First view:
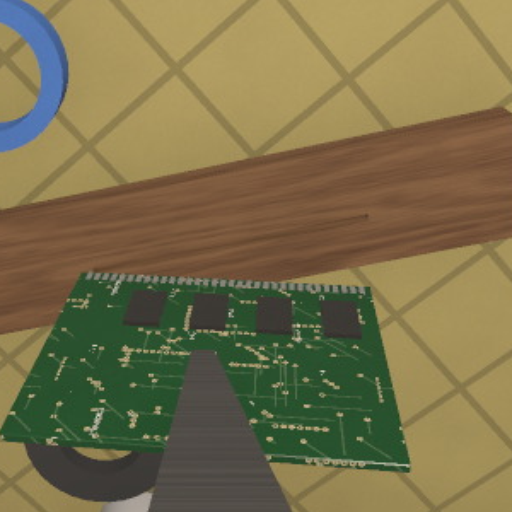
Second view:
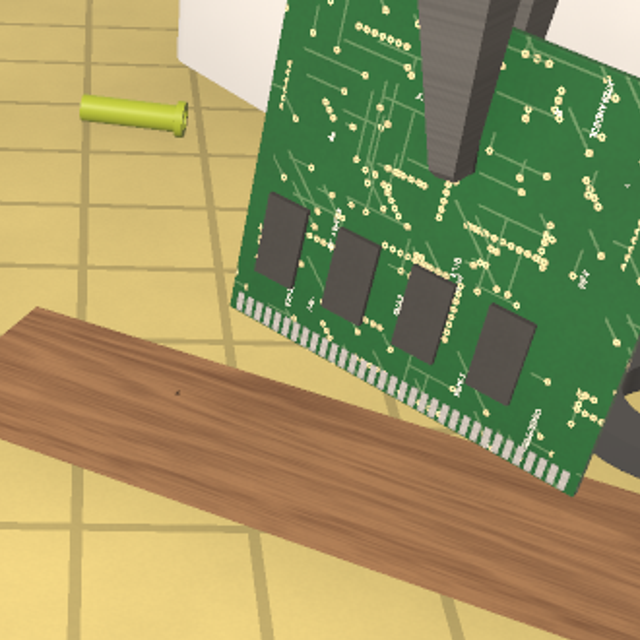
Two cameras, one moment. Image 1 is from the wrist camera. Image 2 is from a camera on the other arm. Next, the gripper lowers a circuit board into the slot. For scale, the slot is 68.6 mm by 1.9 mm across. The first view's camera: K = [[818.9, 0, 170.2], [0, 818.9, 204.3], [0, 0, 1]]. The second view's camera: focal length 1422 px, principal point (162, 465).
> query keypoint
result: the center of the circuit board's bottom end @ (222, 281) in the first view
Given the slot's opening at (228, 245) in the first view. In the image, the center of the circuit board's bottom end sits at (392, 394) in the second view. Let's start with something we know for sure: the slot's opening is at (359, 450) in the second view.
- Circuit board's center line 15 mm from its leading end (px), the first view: (218, 311)
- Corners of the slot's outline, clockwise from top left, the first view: (96, 267), (363, 214), (364, 222), (98, 274)
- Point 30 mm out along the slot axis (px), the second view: (383, 294)
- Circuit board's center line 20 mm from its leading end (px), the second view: (421, 293)
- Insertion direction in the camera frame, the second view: [-0.05, 0.80, 0.60]
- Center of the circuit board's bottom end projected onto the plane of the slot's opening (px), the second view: (384, 439)
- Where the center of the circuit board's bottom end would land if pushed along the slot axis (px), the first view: (221, 265)
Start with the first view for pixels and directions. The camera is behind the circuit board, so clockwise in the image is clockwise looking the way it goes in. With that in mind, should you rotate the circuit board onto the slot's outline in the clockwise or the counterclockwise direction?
Rotate it in the counterclockwise direction.
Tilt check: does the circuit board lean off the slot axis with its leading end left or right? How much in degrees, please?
5° right
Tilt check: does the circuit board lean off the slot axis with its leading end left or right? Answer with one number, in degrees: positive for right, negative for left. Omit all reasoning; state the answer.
+5
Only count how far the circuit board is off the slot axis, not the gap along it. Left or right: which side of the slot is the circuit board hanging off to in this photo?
left
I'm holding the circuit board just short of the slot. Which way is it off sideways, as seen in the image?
Left.
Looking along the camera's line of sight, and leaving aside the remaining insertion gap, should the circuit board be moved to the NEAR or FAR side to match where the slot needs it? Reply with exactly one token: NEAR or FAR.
NEAR
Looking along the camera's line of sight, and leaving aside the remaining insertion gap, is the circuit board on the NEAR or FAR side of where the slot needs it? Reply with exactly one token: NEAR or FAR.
FAR
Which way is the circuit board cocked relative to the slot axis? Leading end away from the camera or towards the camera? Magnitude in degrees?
1° towards
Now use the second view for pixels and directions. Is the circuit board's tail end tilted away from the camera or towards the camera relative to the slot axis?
Towards
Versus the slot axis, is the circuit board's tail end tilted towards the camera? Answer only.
Yes
